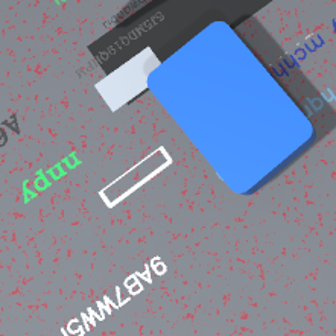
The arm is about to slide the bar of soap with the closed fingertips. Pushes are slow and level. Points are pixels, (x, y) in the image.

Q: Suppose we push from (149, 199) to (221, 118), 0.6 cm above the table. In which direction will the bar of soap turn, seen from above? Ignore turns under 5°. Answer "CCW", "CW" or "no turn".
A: no turn
